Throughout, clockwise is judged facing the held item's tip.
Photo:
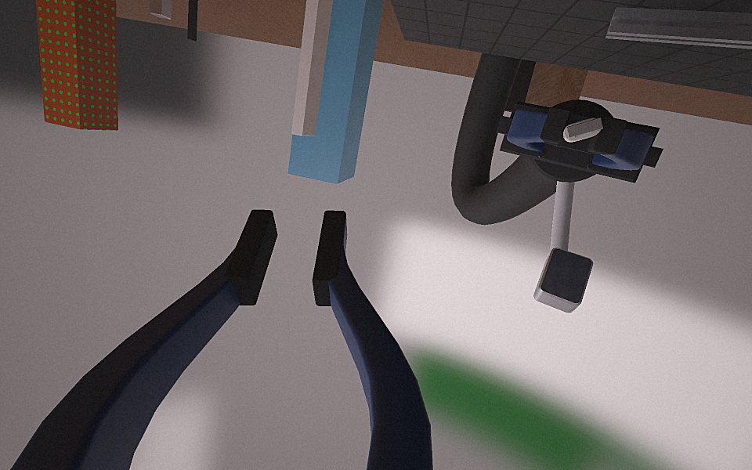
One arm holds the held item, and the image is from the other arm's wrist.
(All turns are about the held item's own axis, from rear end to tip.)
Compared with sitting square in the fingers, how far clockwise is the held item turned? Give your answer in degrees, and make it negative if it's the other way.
-30
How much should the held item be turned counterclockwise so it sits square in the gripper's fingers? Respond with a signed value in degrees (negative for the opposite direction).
-30
